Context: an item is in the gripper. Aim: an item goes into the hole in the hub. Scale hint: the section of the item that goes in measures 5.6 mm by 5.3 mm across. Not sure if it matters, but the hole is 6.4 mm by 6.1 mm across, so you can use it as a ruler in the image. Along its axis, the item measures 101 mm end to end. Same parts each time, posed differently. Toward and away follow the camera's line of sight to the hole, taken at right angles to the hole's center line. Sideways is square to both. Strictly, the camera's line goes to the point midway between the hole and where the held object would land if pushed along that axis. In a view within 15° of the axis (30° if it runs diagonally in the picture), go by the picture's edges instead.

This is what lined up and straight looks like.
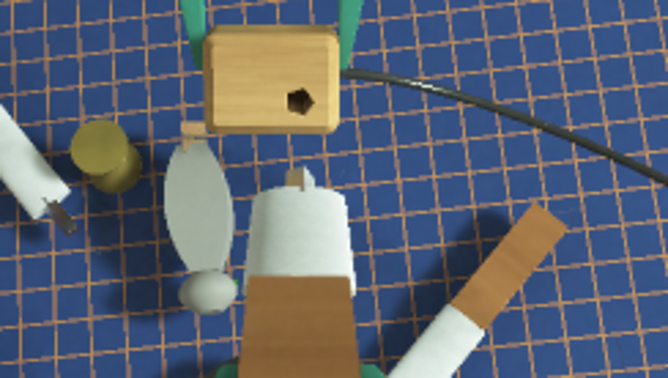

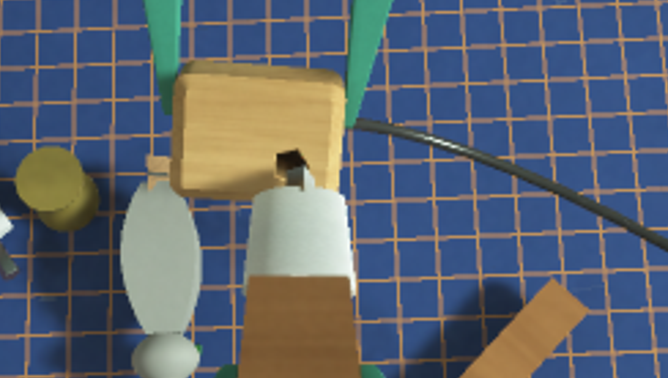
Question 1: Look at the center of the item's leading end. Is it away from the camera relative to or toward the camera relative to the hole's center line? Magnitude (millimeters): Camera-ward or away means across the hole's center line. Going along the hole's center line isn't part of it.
Away, 1.6 mm

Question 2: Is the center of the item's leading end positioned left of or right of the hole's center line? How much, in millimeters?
Right, 1.6 mm

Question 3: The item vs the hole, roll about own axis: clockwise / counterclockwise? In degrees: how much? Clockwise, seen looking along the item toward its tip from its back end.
Counterclockwise, 4°

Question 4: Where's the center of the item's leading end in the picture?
[299, 179]

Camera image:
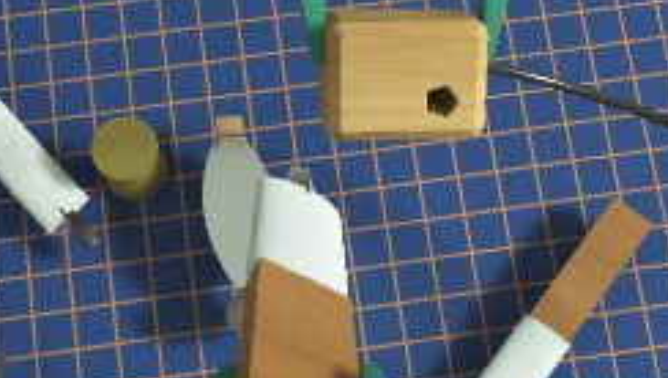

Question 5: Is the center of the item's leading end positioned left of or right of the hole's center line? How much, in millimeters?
Left, 30.6 mm

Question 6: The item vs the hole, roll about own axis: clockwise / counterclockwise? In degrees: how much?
Clockwise, 26°

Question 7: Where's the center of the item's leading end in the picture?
[298, 179]

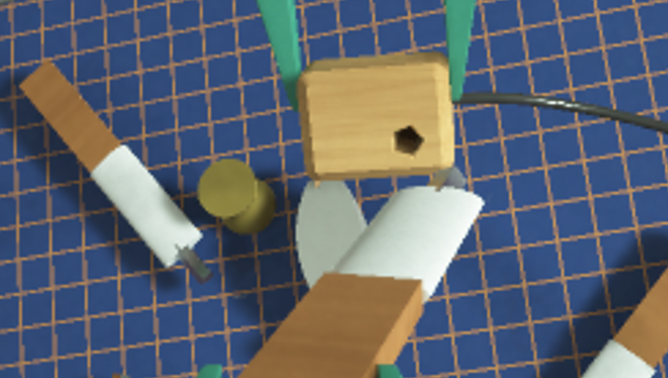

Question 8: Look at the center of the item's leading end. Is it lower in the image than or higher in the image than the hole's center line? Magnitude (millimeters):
Higher, 2.0 mm

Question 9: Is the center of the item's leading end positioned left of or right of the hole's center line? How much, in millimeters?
Right, 9.7 mm

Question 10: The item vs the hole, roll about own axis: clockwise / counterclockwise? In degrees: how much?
Clockwise, 4°

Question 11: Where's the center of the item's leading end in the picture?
[451, 180]

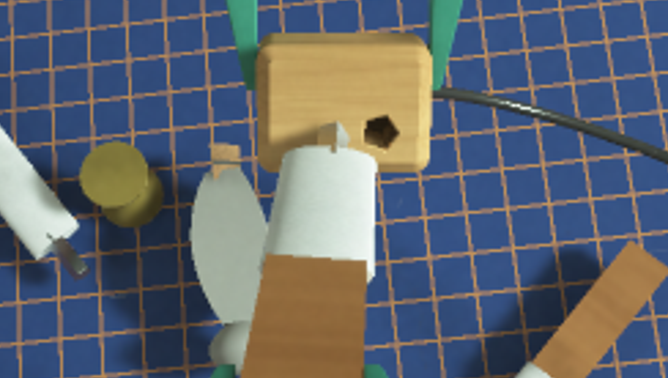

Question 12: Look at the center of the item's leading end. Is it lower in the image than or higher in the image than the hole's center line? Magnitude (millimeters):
Lower, 0.2 mm

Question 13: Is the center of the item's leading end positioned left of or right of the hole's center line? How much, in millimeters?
Left, 8.6 mm

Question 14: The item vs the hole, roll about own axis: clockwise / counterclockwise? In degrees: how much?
Clockwise, 3°

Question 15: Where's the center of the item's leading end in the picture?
[332, 135]

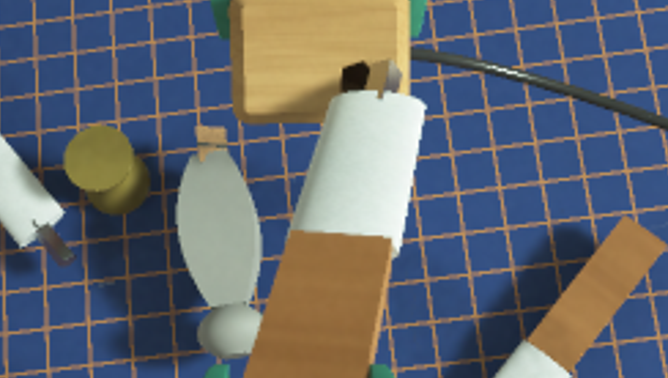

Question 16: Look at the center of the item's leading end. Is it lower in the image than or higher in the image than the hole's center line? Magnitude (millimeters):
Higher, 1.5 mm

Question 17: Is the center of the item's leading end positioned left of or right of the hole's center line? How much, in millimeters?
Right, 5.0 mm

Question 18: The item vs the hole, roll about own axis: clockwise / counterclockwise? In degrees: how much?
Clockwise, 1°

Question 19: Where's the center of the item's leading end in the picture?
[386, 72]

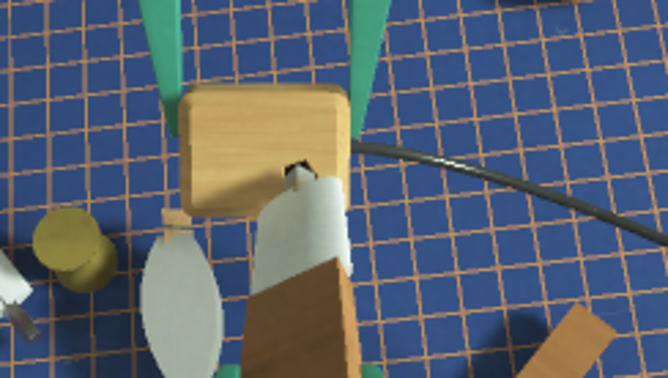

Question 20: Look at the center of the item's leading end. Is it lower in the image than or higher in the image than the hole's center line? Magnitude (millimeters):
Higher, 0.2 mm

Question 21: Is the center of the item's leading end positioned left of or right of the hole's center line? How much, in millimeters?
Right, 0.1 mm

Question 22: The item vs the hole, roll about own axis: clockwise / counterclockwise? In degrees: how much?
Counterclockwise, 26°

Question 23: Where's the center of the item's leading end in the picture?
[299, 179]

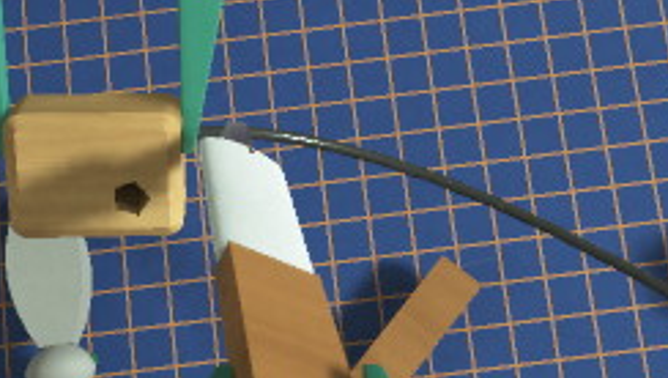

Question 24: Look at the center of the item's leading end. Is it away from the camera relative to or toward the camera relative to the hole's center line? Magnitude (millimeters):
Toward, 14.3 mm

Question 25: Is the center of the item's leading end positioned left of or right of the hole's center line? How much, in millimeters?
Right, 17.5 mm

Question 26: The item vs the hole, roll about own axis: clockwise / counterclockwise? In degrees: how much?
Clockwise, 26°

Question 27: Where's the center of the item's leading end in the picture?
[235, 133]
